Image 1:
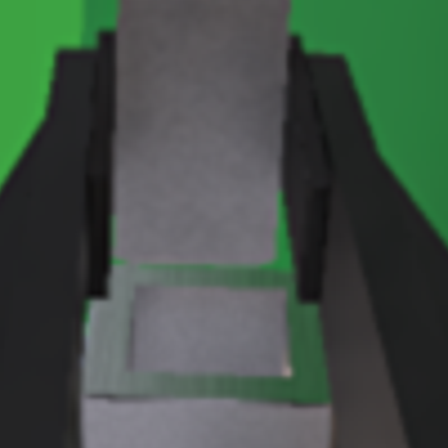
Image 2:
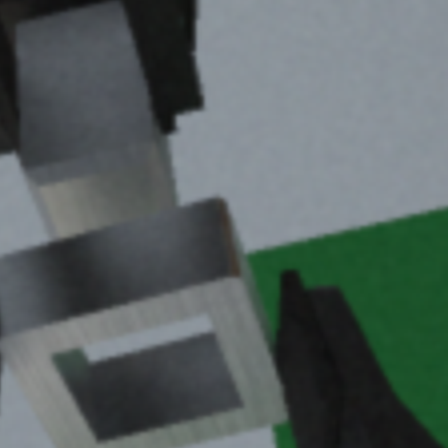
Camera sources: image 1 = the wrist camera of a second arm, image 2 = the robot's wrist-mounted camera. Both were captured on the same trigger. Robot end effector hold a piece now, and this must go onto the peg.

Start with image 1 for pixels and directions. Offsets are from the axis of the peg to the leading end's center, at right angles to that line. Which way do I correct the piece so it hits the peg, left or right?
left

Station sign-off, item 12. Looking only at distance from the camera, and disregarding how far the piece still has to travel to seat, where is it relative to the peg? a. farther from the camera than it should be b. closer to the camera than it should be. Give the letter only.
a
